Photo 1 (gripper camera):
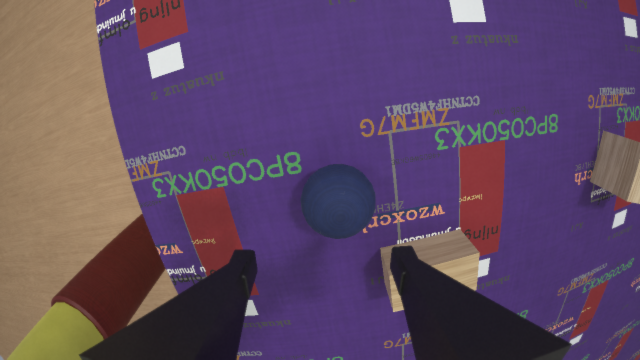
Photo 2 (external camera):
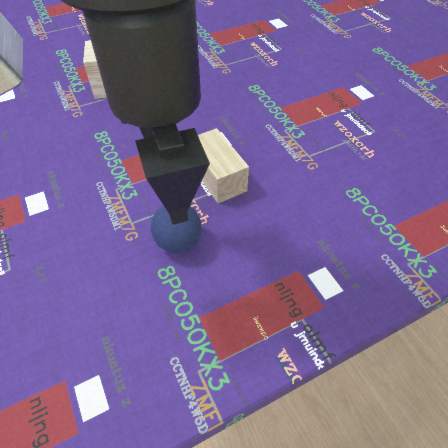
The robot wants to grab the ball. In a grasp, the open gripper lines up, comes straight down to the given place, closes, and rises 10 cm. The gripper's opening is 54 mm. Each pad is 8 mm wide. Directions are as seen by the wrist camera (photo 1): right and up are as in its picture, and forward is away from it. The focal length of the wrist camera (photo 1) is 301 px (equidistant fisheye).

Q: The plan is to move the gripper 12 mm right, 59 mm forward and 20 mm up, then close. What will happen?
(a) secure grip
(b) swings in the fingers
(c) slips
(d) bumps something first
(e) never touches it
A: a

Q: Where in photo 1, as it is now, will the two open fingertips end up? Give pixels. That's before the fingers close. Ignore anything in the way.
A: [296, 201] and [387, 198]

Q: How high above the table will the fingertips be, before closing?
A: 23 mm

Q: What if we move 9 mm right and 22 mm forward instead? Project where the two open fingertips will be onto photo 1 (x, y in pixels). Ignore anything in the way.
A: [284, 249] and [397, 245]

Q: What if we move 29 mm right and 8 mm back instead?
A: [328, 267] and [462, 258]
